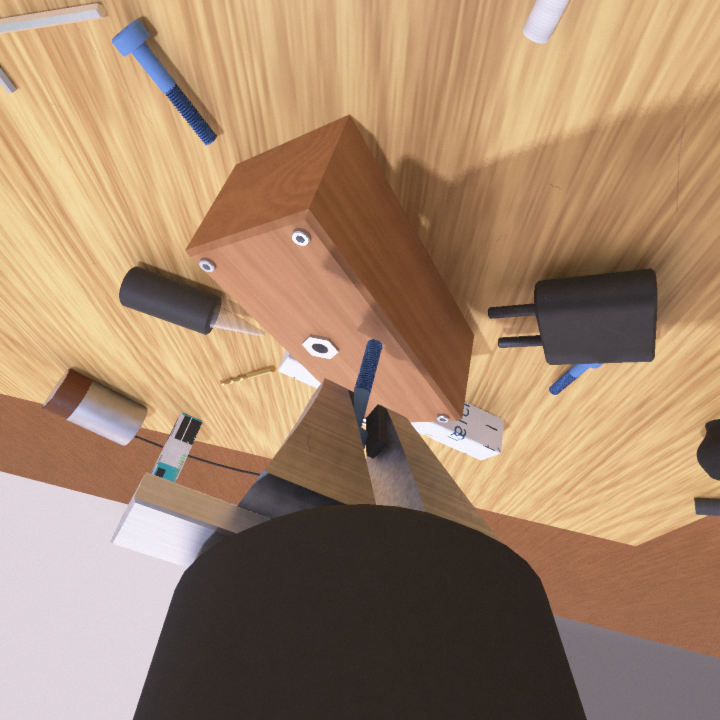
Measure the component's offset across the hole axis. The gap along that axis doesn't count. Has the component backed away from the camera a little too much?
No

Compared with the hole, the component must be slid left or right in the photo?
Left

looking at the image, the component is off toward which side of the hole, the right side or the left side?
the right side

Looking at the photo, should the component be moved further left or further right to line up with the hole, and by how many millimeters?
Further left, 16.5 mm
